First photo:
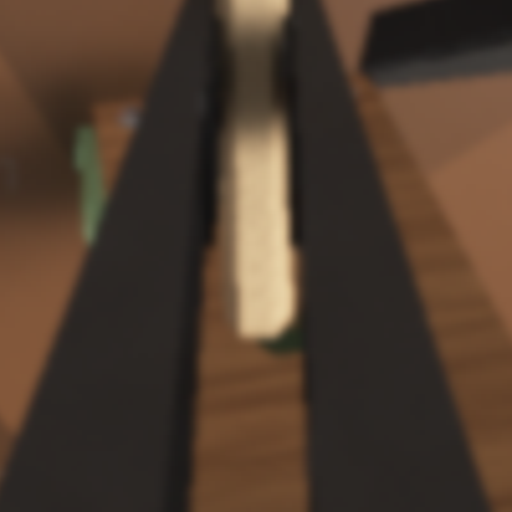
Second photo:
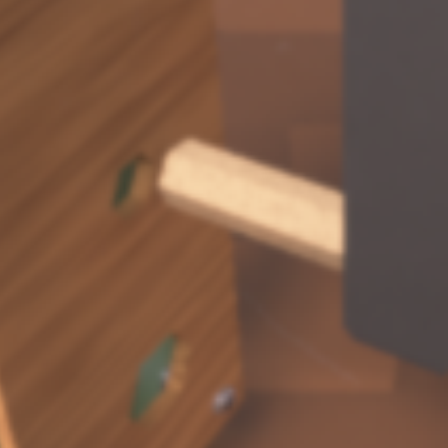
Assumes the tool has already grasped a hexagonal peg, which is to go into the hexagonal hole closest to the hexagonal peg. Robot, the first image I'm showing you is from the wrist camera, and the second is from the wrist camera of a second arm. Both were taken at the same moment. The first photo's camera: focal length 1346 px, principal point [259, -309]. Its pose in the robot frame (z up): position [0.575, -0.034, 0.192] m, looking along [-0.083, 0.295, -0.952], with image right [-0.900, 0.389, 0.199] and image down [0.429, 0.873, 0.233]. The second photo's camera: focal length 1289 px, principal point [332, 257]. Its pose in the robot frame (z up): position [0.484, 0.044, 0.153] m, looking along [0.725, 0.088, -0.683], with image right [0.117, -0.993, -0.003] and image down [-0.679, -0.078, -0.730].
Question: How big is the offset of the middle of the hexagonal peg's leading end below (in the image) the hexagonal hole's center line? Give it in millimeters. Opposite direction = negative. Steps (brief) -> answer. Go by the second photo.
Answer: Tip at [178, 172], hexagonal hole at [133, 186]
Gap along the axis ≈ 3.9 mm
Pushed straight in, it lands at [150, 161]
Its miss has a component of 29.6 px up in the image
Scale that way ≈ 8.85 px/mm
Offset = 29.6 / 8.85 = 3.3 mm
=> -3.3
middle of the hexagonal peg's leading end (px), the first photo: [257, 315]
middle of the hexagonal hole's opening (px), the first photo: [285, 332]
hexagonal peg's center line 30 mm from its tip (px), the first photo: [253, 81]
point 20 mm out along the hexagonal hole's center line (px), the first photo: [283, 182]
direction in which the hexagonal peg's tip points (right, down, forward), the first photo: [0.01, 0.97, 0.24]
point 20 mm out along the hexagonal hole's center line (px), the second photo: [286, 245]
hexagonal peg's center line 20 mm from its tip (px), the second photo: [333, 229]
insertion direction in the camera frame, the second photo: [-0.87, -0.33, 0.36]
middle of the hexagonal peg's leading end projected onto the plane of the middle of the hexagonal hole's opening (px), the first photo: [258, 344]
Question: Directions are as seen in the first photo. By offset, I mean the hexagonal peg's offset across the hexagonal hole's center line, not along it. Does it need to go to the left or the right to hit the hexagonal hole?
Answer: right
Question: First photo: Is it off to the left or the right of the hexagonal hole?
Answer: left
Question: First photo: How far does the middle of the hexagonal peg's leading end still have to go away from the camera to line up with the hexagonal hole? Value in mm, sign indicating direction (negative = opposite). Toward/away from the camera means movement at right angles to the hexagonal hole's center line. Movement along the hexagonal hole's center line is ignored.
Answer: 1.9
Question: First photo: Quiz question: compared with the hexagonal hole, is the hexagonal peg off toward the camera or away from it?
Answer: Toward it
